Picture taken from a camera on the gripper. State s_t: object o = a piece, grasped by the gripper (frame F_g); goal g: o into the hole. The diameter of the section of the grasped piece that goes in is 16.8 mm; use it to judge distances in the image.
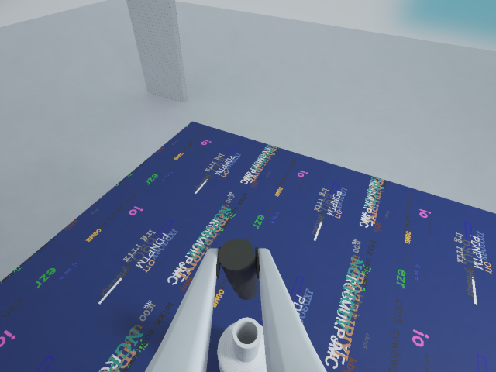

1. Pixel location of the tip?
[246, 288]

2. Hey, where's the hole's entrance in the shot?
[247, 332]

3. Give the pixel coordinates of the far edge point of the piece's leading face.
[247, 278]

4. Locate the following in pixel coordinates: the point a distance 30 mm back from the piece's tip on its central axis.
[239, 262]

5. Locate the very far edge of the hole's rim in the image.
[247, 321]

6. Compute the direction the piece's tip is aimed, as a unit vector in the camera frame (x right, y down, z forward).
[0.13, 0.70, 0.70]

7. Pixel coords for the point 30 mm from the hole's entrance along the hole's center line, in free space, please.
[248, 318]

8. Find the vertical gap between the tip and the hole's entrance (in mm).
90.0 mm

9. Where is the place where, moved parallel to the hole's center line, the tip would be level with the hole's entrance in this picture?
[243, 339]

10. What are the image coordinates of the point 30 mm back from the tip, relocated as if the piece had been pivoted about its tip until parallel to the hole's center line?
[248, 261]

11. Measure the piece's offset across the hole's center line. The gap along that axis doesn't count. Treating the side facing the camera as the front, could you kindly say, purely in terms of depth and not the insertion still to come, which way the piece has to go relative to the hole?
Toward the back

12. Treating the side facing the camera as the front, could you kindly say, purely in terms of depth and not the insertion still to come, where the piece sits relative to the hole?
In front of it

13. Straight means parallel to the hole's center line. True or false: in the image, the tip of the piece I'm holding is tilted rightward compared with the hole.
True
